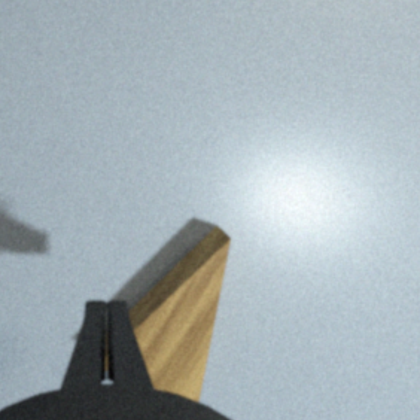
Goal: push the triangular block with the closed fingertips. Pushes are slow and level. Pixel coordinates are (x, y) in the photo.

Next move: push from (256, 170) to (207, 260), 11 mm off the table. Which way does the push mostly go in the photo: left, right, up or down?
down

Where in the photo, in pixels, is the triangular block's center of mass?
(169, 328)

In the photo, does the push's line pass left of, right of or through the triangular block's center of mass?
Through it

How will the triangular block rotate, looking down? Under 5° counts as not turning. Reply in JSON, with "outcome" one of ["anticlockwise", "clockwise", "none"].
{"outcome": "none"}
